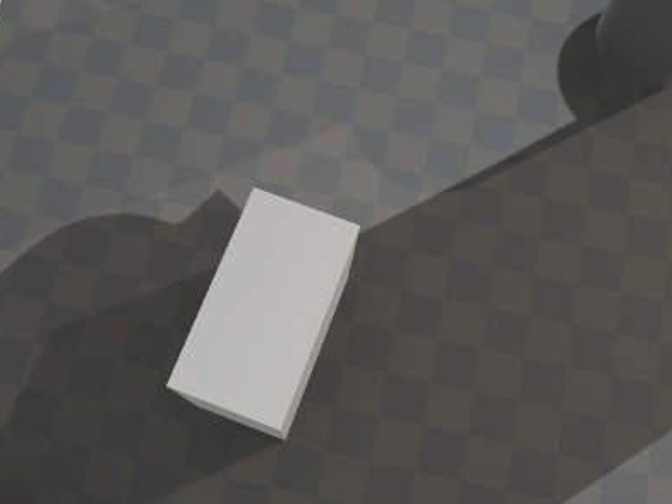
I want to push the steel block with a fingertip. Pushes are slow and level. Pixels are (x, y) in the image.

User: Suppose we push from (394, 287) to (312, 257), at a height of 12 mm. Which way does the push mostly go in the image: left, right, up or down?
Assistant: left

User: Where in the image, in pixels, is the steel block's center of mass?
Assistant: (270, 324)

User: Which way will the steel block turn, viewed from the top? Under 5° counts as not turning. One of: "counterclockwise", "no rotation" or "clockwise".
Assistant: counterclockwise
